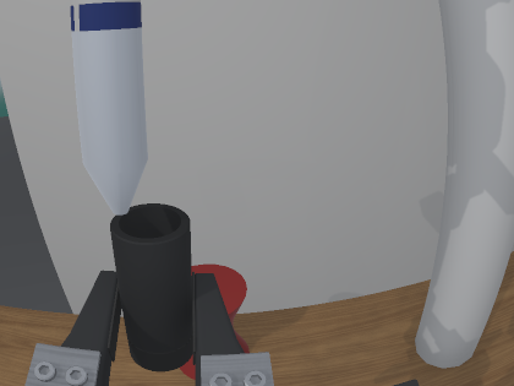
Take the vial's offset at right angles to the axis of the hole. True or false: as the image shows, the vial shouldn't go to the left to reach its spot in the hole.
True
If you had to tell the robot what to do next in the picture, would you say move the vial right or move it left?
I'd say move it right.
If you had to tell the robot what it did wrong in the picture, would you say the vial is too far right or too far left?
I'd say it's too far left.
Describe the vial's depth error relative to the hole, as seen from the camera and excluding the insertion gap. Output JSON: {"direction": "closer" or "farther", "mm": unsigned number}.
{"direction": "closer", "mm": 2.2}
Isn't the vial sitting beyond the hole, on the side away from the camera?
No
